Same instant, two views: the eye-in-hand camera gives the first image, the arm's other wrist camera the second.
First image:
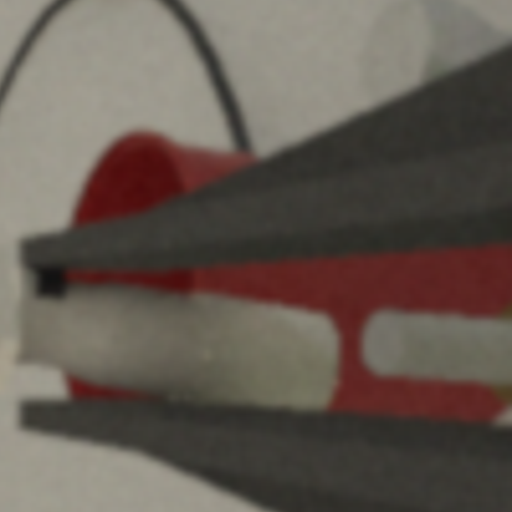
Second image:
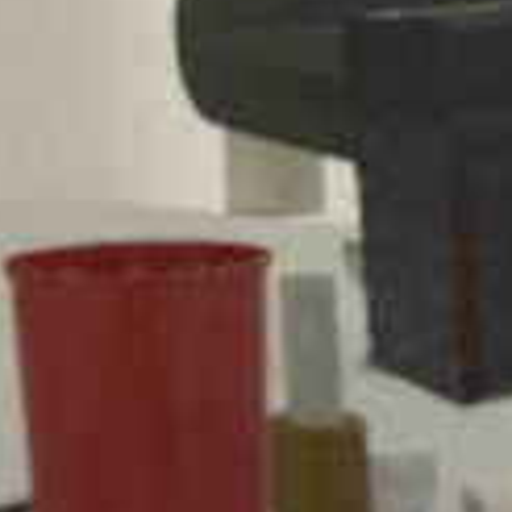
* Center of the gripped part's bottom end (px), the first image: [311, 373]
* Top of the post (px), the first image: [382, 342]
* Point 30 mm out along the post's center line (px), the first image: [162, 325]
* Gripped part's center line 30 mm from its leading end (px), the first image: [76, 328]
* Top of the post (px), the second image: [306, 277]
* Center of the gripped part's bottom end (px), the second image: [275, 212]
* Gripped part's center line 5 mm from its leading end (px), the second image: [274, 178]
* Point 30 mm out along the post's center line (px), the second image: [293, 70]
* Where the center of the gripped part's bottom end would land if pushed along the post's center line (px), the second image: [279, 280]
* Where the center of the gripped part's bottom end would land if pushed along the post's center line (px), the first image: [379, 378]
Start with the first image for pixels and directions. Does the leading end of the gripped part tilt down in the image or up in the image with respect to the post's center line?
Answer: Down
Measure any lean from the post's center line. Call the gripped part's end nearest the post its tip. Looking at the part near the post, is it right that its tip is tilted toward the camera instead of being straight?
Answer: Yes
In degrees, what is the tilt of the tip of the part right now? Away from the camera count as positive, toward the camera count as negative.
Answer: -9°
